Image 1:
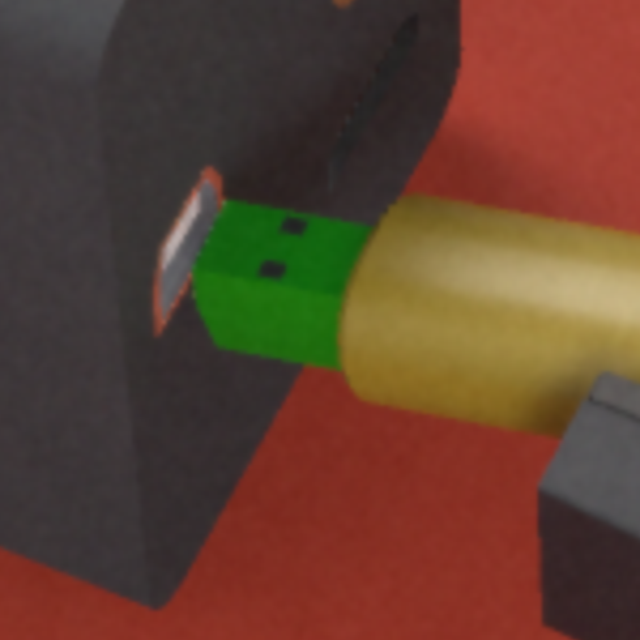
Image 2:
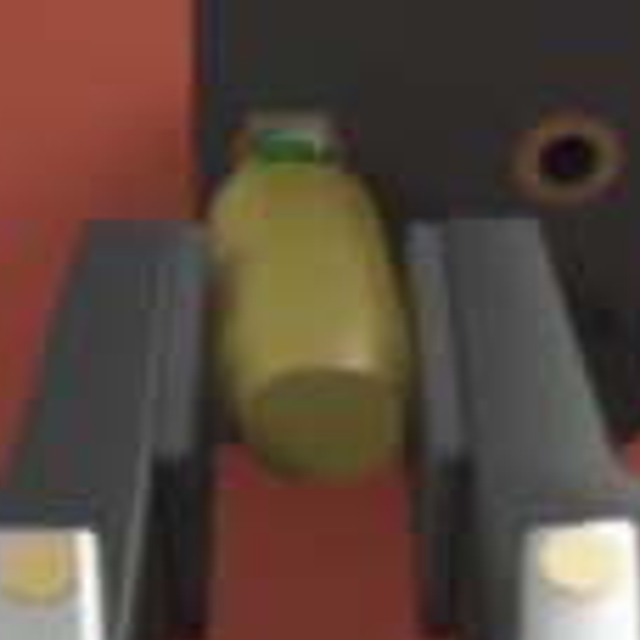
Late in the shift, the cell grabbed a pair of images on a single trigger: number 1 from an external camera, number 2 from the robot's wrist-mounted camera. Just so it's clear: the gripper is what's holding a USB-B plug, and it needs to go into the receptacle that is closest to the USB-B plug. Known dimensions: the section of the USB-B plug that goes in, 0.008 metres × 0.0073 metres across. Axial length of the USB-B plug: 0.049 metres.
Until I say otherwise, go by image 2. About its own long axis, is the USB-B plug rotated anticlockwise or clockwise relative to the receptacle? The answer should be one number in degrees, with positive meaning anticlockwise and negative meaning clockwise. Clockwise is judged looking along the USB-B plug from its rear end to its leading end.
1.3

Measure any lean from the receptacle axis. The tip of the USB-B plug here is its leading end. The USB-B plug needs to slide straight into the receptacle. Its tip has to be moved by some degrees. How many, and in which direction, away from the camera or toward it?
15.2 degrees, toward the camera.

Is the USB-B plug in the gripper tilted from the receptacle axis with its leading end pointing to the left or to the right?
Left

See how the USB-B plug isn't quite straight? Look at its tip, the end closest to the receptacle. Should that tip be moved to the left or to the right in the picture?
Right
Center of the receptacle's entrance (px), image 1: [187, 243]
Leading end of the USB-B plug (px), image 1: [222, 265]
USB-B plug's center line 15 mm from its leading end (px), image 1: [425, 303]
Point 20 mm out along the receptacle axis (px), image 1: [464, 351]
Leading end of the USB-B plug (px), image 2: [286, 176]
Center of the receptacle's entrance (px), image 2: [289, 155]
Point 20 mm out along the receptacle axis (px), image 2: [287, 286]
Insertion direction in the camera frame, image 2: [-0.07, -0.53, 0.84]
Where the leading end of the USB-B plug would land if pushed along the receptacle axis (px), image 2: [286, 161]
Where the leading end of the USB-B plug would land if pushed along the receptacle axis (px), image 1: [186, 251]
